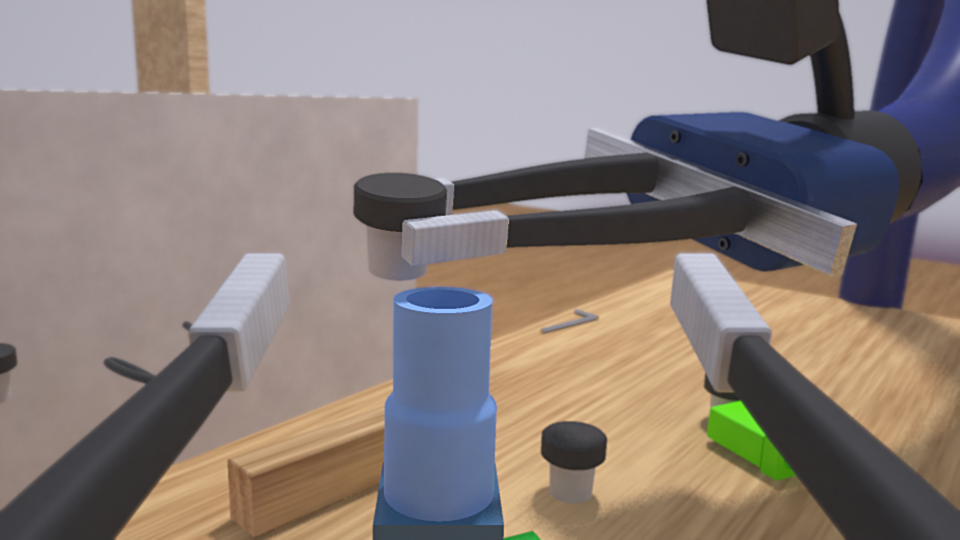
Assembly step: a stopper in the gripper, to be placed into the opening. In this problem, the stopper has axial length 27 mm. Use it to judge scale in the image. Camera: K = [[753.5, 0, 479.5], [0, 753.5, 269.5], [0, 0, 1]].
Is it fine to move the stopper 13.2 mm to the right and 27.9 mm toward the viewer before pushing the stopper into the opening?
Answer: No. Swing the stopper's back end 10° away from the viewer, pivoting on its bottom. Then make that move, and slide it straight in.
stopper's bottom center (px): (397, 268)
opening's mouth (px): (442, 298)
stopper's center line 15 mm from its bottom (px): (399, 222)
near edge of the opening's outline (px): (444, 309)
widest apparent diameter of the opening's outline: 73 px
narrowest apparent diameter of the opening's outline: 19 px
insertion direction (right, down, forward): [-0.03, 0.97, 0.23]
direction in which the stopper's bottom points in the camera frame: [-0.08, 0.92, 0.39]
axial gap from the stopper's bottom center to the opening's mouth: 1.7 mm
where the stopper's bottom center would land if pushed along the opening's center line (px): (397, 274)
